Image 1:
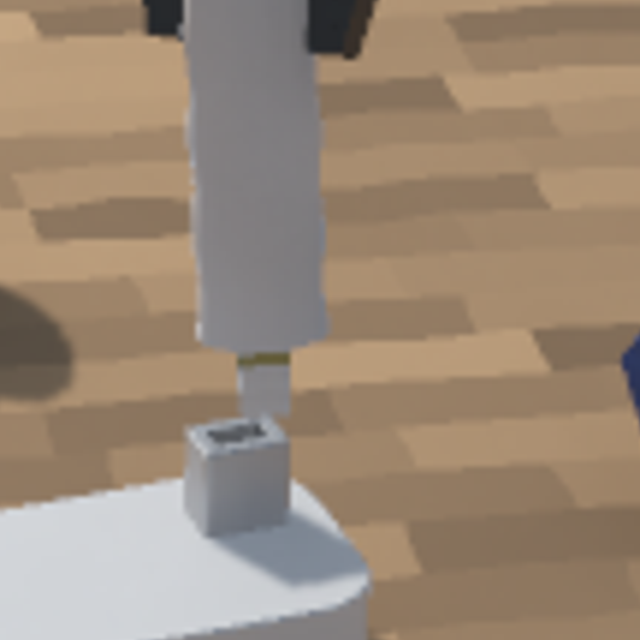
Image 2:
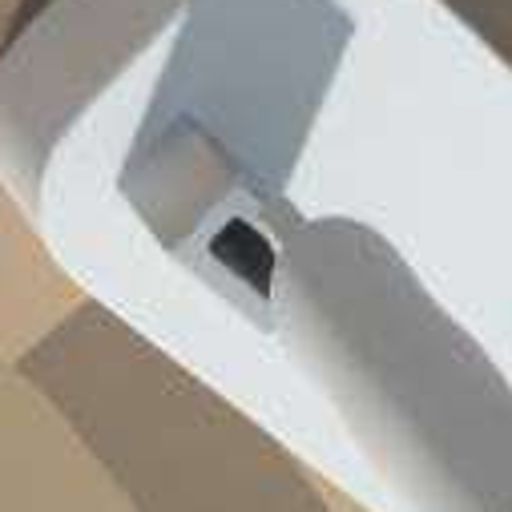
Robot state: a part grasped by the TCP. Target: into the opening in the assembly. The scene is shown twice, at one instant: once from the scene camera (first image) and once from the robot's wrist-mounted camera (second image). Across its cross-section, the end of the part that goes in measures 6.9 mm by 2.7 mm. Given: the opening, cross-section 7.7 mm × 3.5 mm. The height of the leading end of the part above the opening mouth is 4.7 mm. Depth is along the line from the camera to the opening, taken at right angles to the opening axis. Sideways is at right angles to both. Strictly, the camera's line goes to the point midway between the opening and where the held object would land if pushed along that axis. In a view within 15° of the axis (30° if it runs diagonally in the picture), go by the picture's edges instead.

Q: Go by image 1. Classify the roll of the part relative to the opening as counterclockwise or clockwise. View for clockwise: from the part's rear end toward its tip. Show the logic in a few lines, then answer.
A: Across its tip, its midline runs from (239, 413) to (292, 410)
Matched to the opening, that would run from (241, 417) to (290, 406)
So it's rolled about 19° clockwise
Answer: Clockwise

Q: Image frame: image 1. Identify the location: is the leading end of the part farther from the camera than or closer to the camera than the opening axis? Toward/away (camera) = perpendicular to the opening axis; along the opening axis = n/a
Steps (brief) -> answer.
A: Image 1: tip at (266, 411), opening at (238, 433)
Image 2: tip at (286, 235), opening at (255, 259)
Let g be the gap along the axis, d the offset away from image 1's camera, and s the offset to the right in image 1
s ≈ 3.5 mm
In image 1 it looks 3.0 mm out along the axis: 0.86 g + 0.51 d = 3.0
In image 2 it looks 2.9 mm across the axis (right is positive): -0.97 d + 0.24 s = 2.9
Solving: g = 4.7 mm, d = -2.1 mm
Answer: Closer

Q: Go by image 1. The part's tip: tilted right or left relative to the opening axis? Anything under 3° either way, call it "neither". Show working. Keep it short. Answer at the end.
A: Tip at (266, 411)
50 mm back along its center line: (252, 68)
If it were straight, that would be at (277, 67)
The difference has a component of 25.1 px left
At about 7.95 px/mm, that's 25.1 / 7.95 = 3.2 mm
Its rear end leans asin(3.2 / 50) = 4° that way, so its tip points right
Answer: Right
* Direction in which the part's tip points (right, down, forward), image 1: [0.09, 0.91, 0.40]
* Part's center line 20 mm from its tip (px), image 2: (395, 368)
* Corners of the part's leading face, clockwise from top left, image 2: (253, 210), (285, 191), (319, 259), (288, 278)
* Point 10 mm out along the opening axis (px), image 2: (302, 316)
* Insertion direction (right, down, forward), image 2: [-0.50, -0.35, 0.79]
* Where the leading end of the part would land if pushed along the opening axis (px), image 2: (265, 209)
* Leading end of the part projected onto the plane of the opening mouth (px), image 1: (265, 442)
